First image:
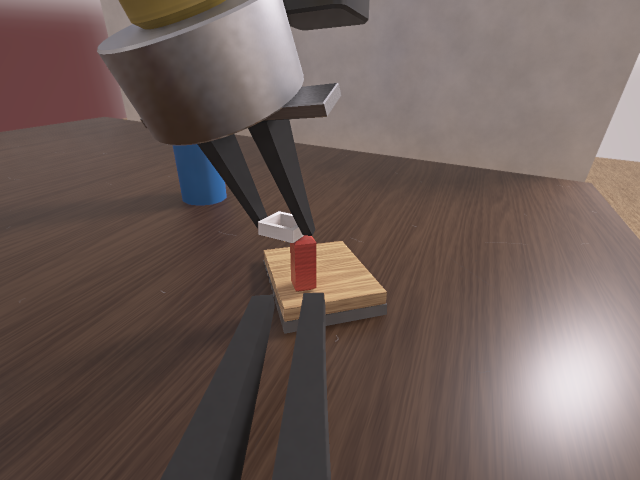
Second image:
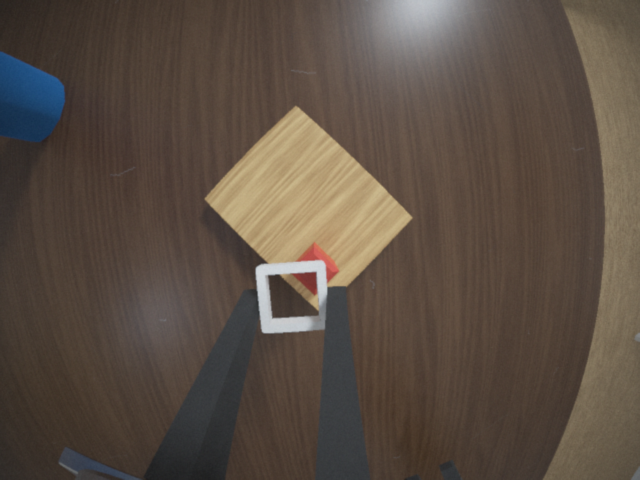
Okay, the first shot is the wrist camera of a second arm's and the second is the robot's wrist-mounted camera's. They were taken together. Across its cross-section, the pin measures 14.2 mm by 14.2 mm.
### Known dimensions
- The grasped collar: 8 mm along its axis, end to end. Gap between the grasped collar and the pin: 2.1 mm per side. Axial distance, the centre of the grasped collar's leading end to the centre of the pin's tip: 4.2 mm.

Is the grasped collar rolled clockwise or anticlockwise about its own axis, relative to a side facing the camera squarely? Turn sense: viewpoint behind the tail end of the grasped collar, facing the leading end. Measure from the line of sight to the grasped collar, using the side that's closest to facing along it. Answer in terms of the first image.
clockwise
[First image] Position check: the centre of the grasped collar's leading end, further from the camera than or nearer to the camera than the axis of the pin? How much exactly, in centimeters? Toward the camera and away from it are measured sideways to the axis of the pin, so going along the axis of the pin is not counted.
0.22 cm nearer
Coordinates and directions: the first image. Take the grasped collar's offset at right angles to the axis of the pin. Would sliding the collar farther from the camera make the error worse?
No
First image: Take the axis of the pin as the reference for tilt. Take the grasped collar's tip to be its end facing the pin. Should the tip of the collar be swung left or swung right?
It should be swung right.
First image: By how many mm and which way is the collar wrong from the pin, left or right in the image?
11.1 mm left
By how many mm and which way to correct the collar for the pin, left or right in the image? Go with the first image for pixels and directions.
11.1 mm right
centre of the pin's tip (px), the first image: [302, 236]
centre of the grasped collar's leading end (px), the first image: [285, 232]
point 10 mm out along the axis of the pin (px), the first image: [302, 222]
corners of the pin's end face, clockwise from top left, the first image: [293, 234], [308, 233], [312, 239], [296, 240]
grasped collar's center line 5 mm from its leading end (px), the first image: [285, 225]
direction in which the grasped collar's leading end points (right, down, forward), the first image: [-0.06, 0.92, 0.39]
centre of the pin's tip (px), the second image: [314, 272]
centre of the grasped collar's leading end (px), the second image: [293, 294]
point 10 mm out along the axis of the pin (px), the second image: [314, 276]
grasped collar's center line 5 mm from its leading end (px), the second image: [293, 296]
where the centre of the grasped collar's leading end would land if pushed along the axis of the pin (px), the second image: [294, 291]
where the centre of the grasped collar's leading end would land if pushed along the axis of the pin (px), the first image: [285, 238]
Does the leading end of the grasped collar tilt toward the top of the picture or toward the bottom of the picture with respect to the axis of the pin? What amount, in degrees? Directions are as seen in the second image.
2° down
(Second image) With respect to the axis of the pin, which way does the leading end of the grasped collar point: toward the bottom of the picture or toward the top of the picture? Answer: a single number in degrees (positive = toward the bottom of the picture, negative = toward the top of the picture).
2
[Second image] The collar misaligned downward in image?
Yes
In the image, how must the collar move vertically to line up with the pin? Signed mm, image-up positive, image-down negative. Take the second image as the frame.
+7.9 mm
